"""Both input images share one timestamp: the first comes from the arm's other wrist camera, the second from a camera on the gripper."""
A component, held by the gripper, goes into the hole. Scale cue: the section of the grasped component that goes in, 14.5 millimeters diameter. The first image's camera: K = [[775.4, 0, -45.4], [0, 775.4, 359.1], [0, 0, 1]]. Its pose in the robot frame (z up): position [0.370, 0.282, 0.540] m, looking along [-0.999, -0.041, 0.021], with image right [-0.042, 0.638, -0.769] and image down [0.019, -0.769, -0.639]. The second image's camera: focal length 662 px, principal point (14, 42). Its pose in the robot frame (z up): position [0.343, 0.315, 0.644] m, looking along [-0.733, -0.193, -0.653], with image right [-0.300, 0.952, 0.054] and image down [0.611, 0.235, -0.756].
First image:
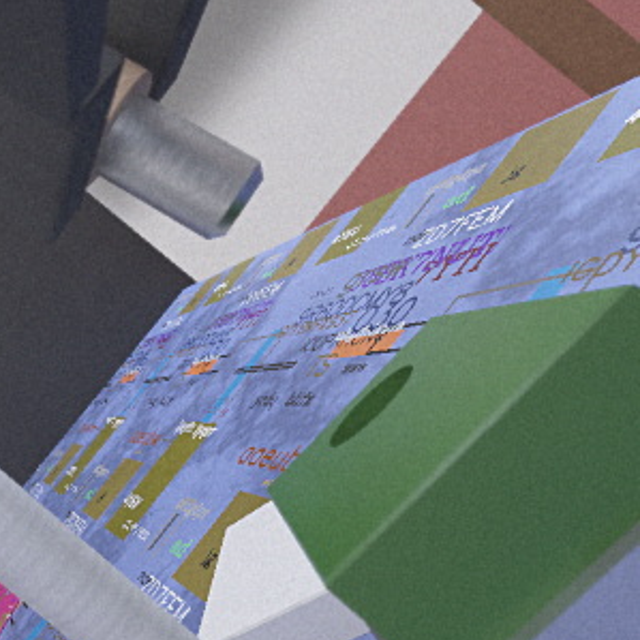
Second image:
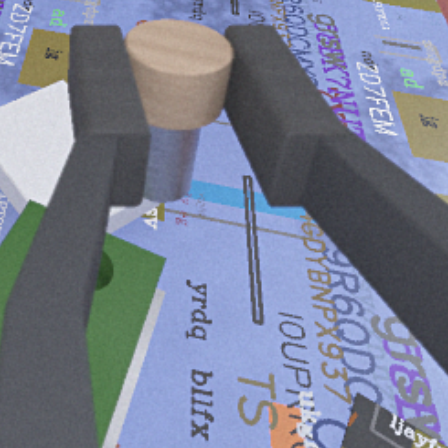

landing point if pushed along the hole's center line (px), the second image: (123, 287)
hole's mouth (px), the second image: (81, 264)
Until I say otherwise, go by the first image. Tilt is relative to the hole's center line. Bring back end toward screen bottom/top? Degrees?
Toward screen top, 7°
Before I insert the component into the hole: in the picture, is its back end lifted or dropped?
Dropped
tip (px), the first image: (244, 207)
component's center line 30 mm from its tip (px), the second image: (173, 76)
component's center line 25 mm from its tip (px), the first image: (111, 130)
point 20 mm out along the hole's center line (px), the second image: (96, 208)
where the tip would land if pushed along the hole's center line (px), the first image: (429, 347)
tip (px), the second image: (157, 186)
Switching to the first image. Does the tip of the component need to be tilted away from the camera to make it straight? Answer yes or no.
no
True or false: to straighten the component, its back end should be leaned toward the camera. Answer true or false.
false
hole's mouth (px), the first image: (369, 406)
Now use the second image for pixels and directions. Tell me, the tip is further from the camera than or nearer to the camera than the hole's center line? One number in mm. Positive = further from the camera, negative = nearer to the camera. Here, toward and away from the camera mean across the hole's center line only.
-2
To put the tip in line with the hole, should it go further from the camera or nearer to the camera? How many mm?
further, 2 mm
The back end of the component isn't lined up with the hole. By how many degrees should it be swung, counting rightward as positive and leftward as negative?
+7°
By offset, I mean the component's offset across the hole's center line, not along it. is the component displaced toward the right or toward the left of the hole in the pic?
toward the right
